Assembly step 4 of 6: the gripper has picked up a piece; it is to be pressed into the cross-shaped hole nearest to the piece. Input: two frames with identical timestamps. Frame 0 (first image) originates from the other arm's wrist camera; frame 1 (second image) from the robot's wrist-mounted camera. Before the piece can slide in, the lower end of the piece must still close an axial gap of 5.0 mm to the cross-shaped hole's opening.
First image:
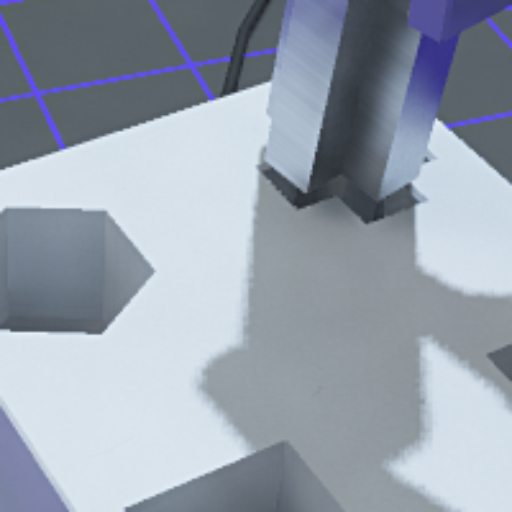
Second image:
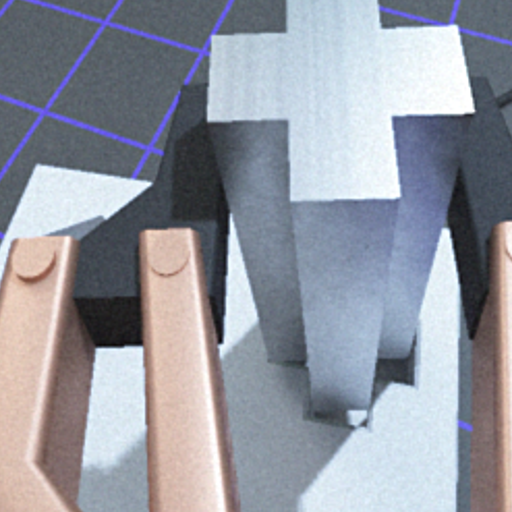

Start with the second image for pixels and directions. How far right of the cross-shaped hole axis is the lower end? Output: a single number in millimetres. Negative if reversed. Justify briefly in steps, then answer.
Lower end at [336, 330], cross-shaped hole at [346, 340]
Gap along the axis ≈ 5.0 mm
Pushed straight in, it lands at [336, 338]
Its miss has a component of 9.3 px left
Scale that way ≈ 4.59 px/mm
Offset = 9.3 / 4.59 = 2.0 mm
Answer: -2.0
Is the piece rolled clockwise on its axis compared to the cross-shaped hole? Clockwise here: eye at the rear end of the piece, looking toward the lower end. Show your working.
Across its lower end, its midline runs from [269, 332] to [405, 328]
Matched to the cross-shaped hole, that would run from [270, 318] to [405, 342]
So it's rolled about 11° counterclockwise
Answer: No
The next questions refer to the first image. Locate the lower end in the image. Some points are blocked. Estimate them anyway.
[340, 144]
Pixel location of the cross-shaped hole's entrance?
[346, 162]
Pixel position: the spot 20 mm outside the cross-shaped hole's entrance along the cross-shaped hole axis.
[360, 77]
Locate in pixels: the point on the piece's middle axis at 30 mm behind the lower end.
[370, 18]
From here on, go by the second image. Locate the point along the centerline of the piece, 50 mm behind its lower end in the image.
[336, 248]
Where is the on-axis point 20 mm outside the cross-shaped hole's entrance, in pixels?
[347, 305]
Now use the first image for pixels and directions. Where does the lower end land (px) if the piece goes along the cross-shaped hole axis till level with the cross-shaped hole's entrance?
[337, 165]
